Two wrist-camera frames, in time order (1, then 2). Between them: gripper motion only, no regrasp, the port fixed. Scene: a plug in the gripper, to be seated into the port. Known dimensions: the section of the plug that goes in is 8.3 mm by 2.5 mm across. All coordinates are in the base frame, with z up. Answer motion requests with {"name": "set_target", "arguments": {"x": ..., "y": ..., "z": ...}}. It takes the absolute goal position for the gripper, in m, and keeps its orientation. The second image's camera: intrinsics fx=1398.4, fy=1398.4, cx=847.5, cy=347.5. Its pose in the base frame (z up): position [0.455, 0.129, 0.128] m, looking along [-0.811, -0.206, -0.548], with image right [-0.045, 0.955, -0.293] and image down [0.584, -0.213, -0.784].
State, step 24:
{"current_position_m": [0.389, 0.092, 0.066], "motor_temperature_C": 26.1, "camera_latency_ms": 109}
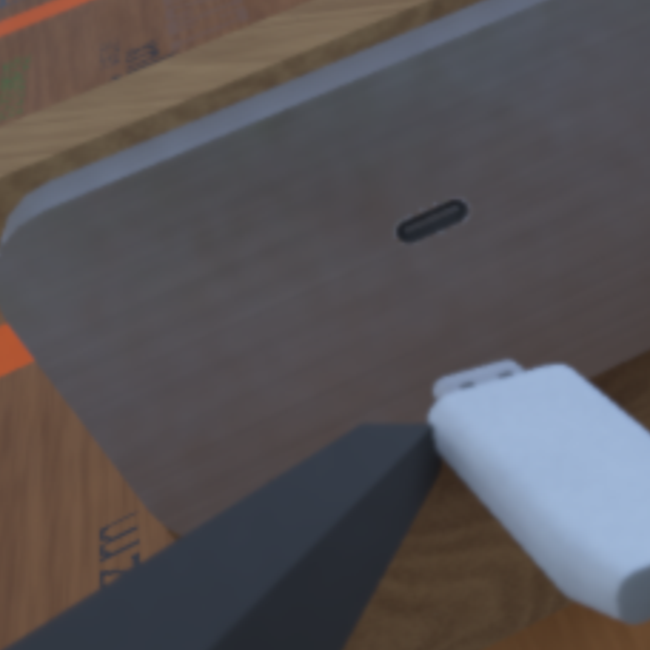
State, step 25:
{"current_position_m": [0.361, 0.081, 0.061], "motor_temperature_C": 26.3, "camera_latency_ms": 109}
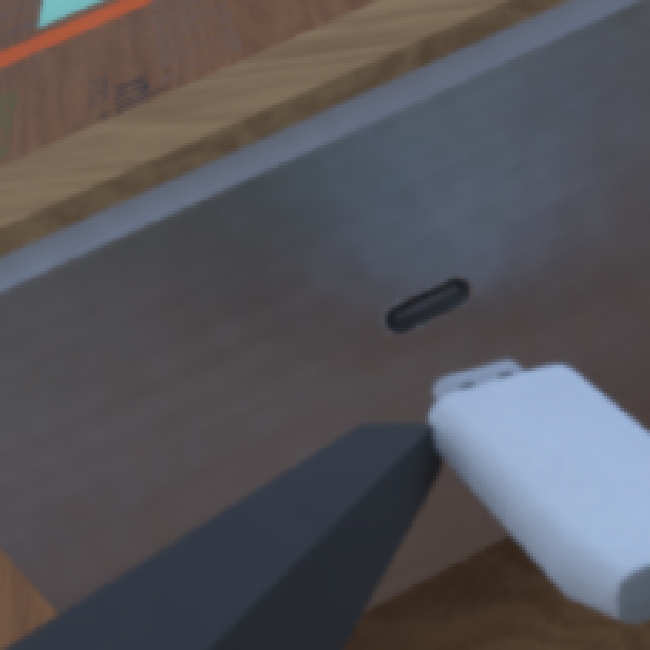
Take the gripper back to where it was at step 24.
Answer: {"name": "set_target", "arguments": {"x": 0.389, "y": 0.092, "z": 0.066}}
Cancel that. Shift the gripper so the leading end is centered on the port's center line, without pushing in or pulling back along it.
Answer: {"name": "set_target", "arguments": {"x": 0.361, "y": 0.080, "z": 0.065}}
